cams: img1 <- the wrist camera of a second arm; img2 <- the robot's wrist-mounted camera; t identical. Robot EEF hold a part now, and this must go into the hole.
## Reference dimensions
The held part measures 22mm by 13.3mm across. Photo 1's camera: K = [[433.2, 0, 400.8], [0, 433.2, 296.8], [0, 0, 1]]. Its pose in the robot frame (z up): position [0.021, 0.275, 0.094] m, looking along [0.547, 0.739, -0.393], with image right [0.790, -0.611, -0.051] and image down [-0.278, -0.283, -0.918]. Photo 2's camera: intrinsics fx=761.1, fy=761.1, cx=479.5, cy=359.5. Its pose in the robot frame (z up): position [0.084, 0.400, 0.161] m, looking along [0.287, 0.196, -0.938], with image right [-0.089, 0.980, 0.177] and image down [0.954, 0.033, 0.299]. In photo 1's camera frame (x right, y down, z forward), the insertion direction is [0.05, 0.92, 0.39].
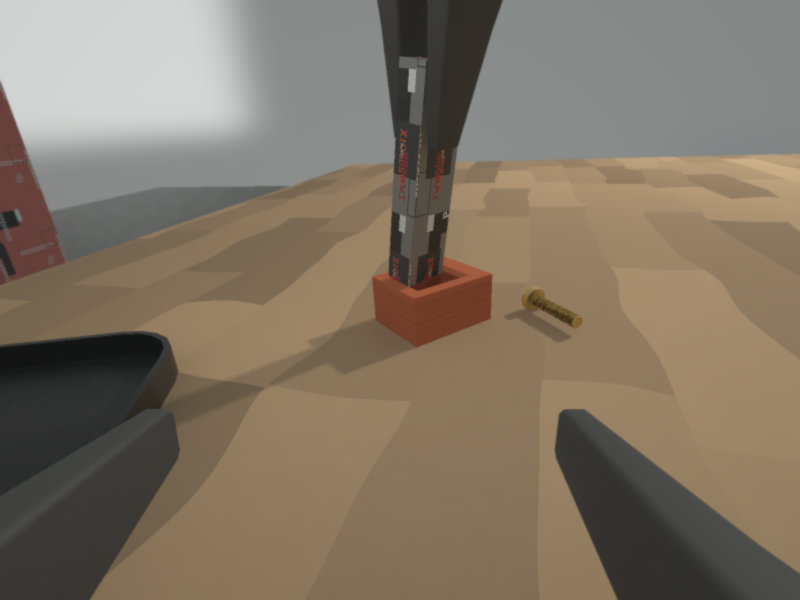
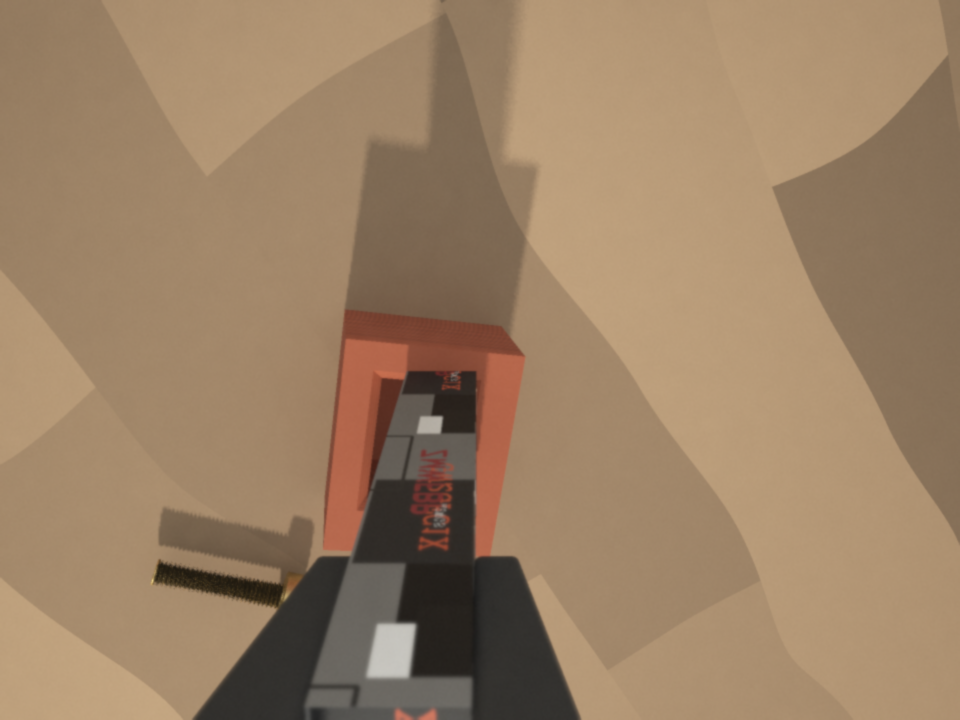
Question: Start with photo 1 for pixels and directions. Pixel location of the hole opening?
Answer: x=430, y=276
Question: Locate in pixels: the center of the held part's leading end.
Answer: x=415, y=274
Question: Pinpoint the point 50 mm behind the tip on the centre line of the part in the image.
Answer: x=425, y=165
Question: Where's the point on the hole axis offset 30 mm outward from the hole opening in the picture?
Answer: x=428, y=212
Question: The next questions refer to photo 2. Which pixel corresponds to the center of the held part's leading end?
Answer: x=442, y=424
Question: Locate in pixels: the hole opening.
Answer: x=418, y=446
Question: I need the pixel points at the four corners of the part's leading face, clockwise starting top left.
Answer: x=406, y=371, x=476, y=371, x=476, y=476, x=409, y=476
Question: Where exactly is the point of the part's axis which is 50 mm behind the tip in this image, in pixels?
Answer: x=424, y=565
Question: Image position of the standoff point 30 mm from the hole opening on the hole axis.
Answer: x=436, y=521
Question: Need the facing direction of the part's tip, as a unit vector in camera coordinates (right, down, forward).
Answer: [0.00, -0.29, 0.96]
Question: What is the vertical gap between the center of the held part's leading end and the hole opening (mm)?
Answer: 1.5 mm
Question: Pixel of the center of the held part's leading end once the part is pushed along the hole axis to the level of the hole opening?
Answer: x=441, y=421
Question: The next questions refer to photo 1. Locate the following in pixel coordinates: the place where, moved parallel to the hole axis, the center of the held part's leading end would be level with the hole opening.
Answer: x=415, y=277
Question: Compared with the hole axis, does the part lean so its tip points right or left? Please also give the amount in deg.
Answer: left, 7°
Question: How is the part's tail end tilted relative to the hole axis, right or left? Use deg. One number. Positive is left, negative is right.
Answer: -7
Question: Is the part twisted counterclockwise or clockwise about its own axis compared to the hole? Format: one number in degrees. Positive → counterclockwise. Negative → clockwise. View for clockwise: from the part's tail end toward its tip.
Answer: +9
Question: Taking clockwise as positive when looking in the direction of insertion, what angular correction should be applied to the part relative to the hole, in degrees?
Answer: 9°
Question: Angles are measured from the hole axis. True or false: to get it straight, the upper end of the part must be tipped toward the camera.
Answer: False
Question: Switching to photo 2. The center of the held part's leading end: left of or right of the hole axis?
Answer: right
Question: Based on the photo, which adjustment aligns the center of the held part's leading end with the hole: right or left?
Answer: left
